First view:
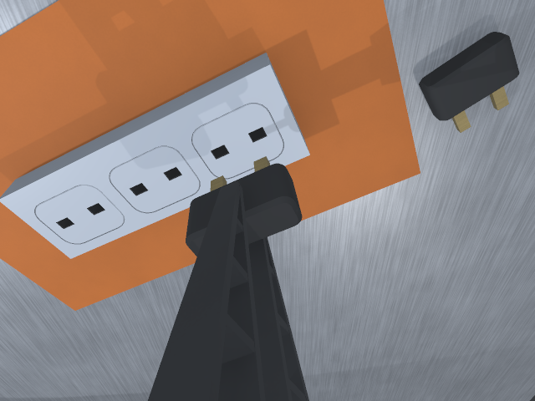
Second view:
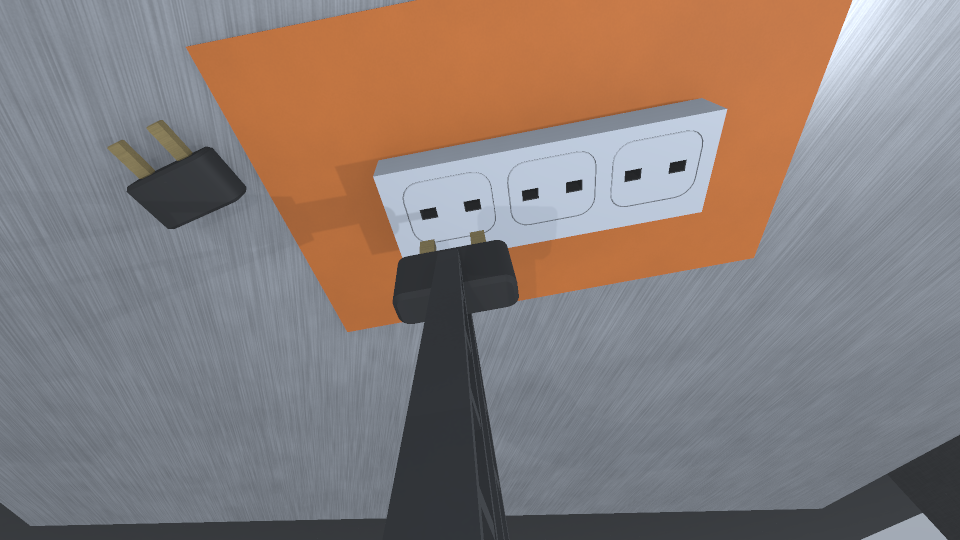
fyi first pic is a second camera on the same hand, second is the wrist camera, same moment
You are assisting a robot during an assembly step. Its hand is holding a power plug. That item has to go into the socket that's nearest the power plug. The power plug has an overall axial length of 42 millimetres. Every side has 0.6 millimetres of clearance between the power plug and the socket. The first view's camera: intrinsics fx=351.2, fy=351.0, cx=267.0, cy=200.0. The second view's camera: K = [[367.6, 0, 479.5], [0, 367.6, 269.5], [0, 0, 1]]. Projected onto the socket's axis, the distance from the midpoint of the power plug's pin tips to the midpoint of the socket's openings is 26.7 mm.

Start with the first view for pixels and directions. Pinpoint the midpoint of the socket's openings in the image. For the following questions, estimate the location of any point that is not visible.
(238, 143)
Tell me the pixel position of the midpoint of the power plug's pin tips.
(240, 171)
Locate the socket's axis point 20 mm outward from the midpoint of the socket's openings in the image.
(239, 163)
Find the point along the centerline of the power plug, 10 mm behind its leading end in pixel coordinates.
(240, 183)
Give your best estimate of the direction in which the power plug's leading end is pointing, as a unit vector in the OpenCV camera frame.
[-0.09, -0.61, 0.79]
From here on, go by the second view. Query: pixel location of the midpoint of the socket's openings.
(450, 209)
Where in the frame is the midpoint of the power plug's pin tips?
(452, 239)
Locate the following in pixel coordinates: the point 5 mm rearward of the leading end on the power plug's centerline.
(453, 245)
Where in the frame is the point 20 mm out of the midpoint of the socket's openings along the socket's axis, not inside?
(452, 230)
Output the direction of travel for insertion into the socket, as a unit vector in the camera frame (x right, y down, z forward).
[-0.10, -0.61, 0.79]
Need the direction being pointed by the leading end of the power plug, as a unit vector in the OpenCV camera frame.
[-0.09, -0.61, 0.79]
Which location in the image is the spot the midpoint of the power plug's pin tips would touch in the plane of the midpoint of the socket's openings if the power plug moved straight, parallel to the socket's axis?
(450, 209)
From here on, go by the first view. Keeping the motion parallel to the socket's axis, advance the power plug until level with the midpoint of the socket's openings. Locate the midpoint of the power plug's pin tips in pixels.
(238, 143)
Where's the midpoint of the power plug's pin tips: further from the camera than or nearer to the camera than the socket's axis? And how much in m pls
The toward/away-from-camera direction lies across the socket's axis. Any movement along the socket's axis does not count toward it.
Nearer, 0.0001 m
